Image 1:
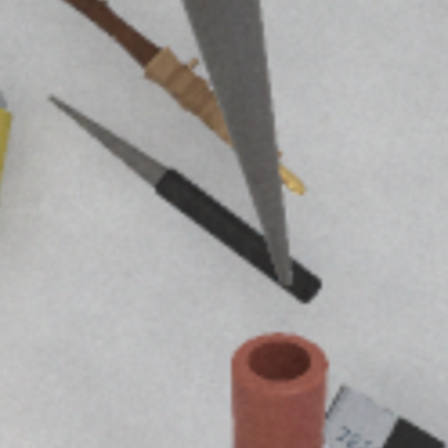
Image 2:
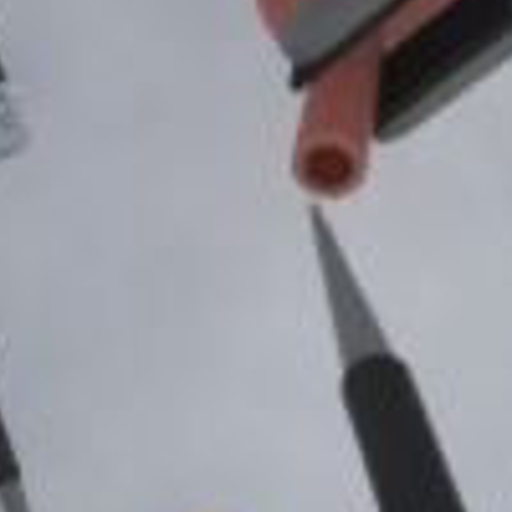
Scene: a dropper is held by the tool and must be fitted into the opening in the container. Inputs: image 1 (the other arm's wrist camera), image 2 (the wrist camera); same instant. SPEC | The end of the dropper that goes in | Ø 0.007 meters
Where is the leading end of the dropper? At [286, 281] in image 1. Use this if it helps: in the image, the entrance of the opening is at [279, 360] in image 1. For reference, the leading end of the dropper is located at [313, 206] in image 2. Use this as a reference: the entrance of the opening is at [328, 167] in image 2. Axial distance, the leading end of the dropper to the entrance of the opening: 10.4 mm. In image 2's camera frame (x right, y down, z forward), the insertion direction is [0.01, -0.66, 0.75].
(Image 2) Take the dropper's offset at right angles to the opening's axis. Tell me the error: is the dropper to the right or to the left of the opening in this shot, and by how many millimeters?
To the left, 1.2 millimeters
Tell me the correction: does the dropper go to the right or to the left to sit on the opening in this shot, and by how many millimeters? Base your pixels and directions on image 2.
To the right, 1.2 millimeters
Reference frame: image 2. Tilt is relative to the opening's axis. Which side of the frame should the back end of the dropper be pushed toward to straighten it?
Left
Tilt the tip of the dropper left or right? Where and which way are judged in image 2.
Right
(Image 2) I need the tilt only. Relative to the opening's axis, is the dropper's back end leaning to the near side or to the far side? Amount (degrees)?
Near side, 4°
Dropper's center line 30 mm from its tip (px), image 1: [235, 59]
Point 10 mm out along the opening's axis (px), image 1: [280, 290]
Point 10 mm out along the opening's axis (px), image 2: [322, 203]
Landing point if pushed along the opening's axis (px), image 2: [320, 168]
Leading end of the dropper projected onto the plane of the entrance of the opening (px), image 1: [285, 354]
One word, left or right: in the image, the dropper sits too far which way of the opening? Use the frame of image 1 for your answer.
right
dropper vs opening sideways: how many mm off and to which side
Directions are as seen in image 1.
0.6 mm, right
